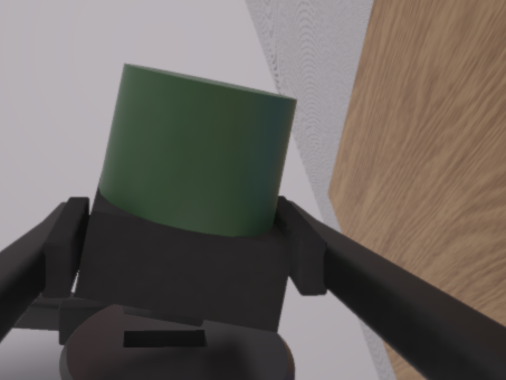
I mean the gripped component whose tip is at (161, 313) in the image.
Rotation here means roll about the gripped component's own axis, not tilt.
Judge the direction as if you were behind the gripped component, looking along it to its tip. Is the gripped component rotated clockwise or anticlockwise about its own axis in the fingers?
Anticlockwise
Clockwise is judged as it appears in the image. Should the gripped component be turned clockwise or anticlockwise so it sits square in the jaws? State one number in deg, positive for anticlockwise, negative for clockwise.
-2.2
